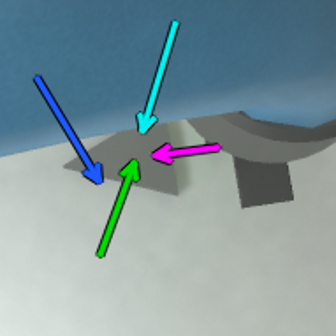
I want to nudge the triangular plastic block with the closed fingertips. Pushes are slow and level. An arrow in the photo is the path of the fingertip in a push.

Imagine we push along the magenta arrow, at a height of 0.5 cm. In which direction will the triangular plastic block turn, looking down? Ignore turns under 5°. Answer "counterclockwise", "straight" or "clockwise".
straight
